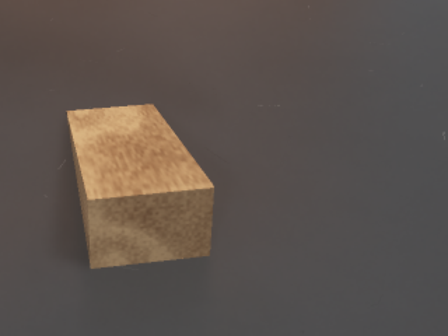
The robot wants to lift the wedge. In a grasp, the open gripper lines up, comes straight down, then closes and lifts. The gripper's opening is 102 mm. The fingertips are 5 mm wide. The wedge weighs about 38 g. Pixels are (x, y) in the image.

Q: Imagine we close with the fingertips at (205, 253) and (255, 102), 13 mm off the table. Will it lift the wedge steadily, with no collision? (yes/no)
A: no
